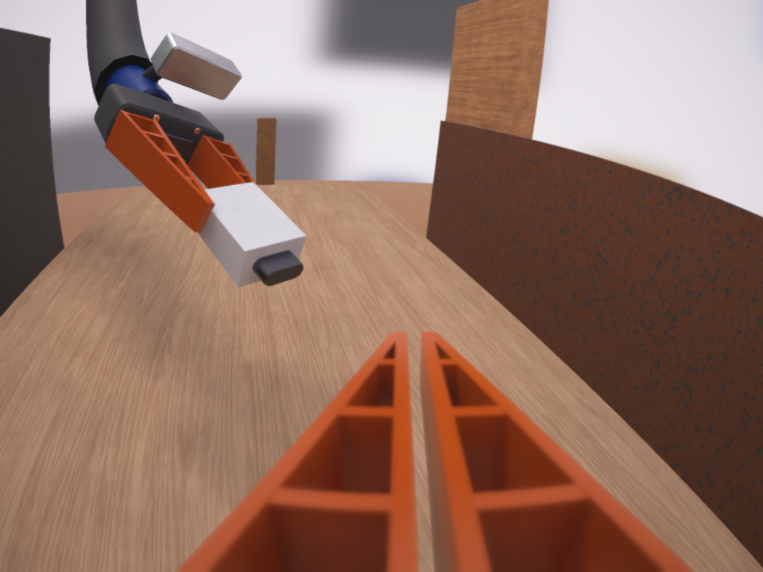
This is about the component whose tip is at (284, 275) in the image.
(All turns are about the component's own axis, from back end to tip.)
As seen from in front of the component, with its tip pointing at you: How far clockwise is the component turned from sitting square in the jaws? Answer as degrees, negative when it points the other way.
-21

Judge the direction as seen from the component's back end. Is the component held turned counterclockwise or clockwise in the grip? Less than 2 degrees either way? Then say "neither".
clockwise
